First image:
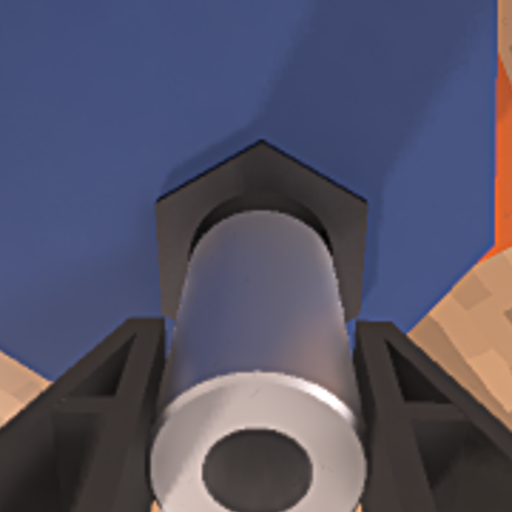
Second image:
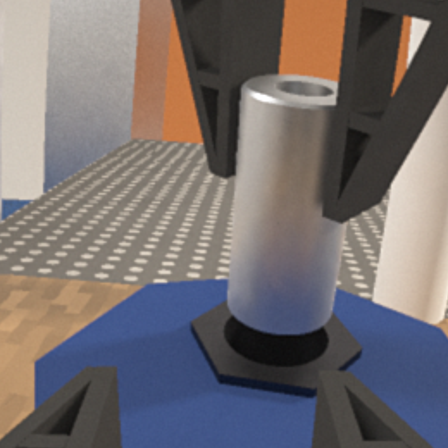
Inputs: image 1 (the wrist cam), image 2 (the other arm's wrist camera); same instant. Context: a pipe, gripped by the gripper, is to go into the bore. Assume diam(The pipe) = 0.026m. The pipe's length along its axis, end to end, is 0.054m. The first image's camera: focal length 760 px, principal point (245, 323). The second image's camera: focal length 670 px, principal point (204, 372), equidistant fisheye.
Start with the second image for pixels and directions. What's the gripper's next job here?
It's lined up and straight, so slide it straight in.
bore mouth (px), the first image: (260, 261)
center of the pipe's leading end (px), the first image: (260, 280)
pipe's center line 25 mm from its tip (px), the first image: (259, 349)
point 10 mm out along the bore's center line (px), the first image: (260, 283)
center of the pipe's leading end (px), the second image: (279, 303)
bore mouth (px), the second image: (276, 334)
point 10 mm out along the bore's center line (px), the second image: (280, 301)
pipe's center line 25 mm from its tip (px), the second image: (290, 212)
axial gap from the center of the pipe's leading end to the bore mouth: 9.2 mm
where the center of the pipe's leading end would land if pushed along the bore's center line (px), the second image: (275, 334)
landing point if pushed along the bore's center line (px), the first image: (261, 261)

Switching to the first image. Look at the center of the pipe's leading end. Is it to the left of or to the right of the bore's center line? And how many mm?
0.1 mm right
